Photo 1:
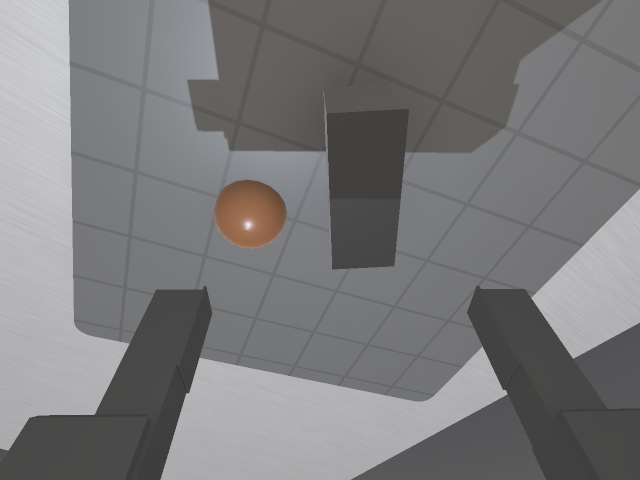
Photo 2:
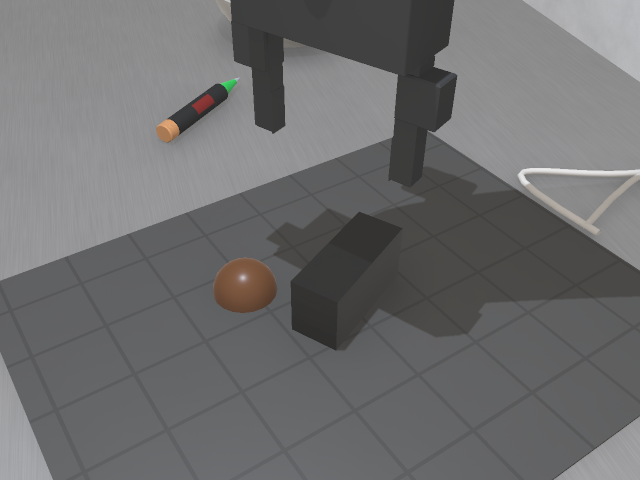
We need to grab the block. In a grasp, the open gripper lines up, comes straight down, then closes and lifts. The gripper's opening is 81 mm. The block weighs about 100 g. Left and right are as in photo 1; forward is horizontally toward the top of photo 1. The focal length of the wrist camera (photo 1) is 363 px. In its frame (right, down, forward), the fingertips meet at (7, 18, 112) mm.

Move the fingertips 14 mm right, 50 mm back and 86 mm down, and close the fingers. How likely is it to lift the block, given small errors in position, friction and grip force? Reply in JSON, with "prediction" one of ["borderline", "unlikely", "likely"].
{"prediction": "borderline"}

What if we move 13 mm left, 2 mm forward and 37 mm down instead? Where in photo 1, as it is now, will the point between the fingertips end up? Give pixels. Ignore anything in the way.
(302, 227)

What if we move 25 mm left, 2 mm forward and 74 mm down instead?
(278, 185)
